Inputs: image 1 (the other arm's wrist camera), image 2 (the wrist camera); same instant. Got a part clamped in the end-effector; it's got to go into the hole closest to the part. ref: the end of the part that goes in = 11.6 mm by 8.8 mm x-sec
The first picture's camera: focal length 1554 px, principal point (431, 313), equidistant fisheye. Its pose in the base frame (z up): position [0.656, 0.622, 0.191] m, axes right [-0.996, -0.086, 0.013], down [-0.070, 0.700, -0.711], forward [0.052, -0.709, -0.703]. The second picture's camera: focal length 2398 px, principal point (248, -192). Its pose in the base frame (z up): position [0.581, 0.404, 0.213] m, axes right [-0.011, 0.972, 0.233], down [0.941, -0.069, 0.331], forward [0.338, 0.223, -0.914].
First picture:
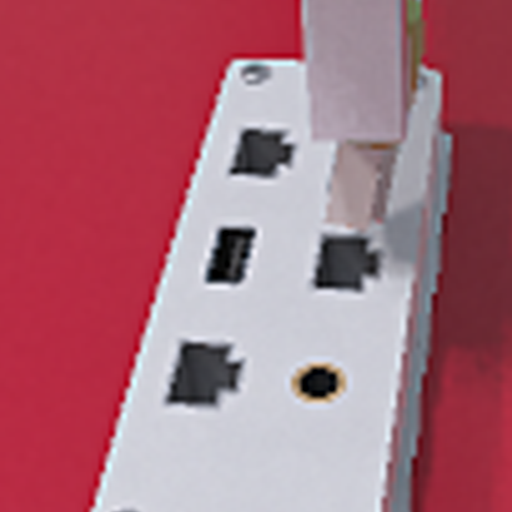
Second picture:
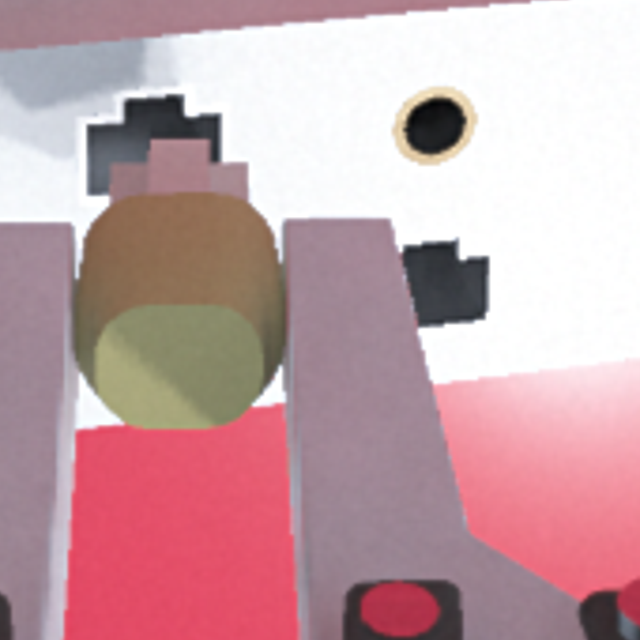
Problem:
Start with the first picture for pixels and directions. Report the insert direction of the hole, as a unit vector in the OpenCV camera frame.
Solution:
[-0.01, 0.71, 0.70]
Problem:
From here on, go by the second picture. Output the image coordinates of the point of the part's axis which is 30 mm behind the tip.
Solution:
(179, 340)
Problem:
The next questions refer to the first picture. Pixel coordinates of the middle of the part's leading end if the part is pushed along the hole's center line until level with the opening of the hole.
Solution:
(351, 262)
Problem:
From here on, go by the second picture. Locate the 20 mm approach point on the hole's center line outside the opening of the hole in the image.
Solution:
(202, 266)
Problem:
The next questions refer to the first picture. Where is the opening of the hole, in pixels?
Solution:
(341, 262)
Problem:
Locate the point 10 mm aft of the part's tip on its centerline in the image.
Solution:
(360, 153)
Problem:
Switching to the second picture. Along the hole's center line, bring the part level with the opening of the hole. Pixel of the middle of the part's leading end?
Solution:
(154, 139)
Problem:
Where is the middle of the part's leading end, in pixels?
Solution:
(180, 199)
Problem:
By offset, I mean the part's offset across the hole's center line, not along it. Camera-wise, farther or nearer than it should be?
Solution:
Nearer
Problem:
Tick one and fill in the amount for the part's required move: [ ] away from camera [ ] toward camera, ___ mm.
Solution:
Away from camera, 1.5 mm
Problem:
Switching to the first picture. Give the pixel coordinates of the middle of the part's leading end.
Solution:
(349, 209)
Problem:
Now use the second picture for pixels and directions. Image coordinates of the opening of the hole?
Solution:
(154, 154)
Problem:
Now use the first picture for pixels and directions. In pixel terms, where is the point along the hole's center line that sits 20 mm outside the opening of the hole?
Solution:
(338, 165)
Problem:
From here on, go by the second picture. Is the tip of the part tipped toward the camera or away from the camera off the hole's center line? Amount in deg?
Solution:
Away, 12.7°
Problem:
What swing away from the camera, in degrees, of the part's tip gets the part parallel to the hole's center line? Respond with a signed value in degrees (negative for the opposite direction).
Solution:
-12.7
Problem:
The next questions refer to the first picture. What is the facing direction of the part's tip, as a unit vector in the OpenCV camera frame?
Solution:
[-0.19, 0.82, 0.54]
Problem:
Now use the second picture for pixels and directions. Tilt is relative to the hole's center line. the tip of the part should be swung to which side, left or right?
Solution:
left
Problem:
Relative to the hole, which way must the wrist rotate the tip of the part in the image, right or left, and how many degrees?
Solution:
Left, 8.0 degrees
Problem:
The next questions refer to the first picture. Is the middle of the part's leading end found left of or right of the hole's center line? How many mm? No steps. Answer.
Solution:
Right, 1.5 mm
